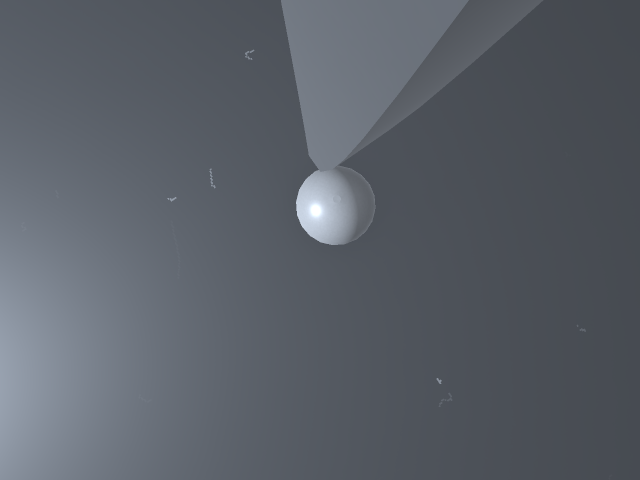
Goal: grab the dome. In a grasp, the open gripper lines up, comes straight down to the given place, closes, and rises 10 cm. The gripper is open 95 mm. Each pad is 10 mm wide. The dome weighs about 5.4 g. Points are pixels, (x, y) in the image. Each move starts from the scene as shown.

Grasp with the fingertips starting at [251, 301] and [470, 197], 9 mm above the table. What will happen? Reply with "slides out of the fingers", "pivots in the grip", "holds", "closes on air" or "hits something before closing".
closes on air

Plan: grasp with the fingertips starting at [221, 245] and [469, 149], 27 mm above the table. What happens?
The fingers miss it, and close on air.

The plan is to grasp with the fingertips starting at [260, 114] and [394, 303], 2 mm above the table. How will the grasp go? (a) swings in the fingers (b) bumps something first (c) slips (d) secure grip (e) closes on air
d
